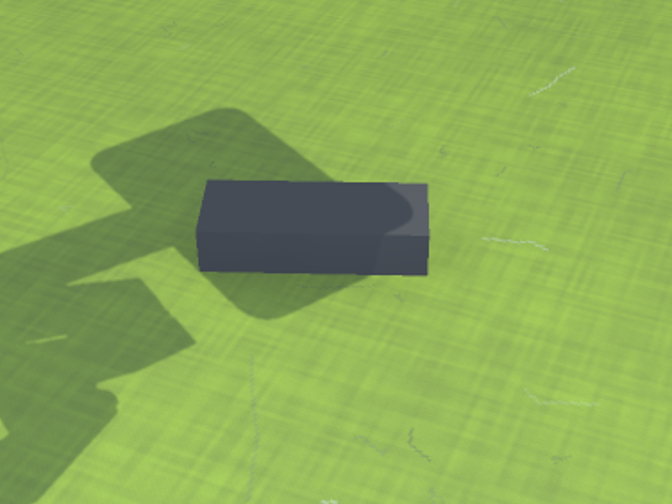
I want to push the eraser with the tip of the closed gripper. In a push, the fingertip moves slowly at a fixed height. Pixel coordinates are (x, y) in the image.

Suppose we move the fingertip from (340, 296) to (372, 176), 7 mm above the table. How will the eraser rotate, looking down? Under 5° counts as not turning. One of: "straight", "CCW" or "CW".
CCW
